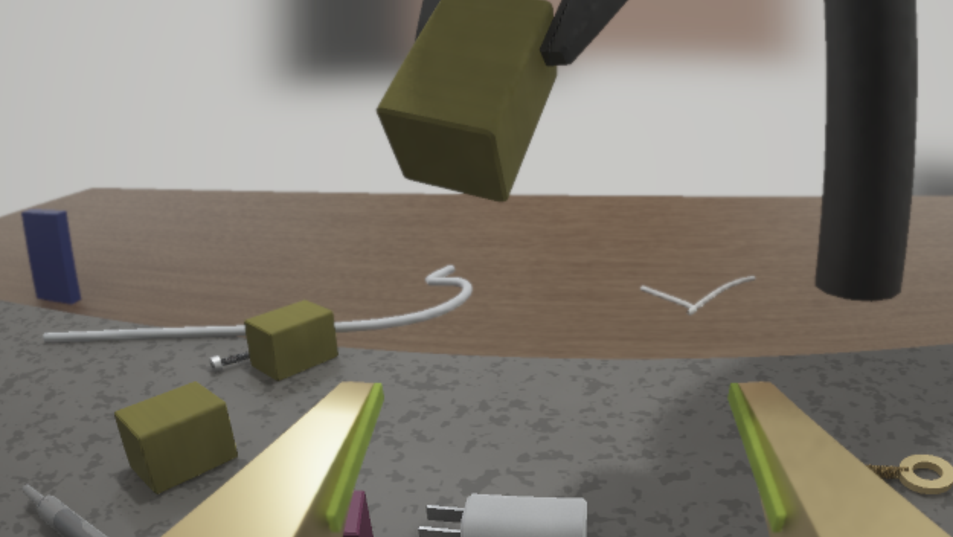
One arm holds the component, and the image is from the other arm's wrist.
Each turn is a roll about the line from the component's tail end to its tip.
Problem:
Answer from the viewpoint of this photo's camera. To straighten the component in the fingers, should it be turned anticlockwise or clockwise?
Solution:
Anticlockwise
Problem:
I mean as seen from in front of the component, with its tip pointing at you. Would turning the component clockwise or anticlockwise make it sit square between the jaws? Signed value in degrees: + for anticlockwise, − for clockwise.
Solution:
14.6
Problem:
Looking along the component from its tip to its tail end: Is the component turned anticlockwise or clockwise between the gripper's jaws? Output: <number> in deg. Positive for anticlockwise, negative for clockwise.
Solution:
-14.6
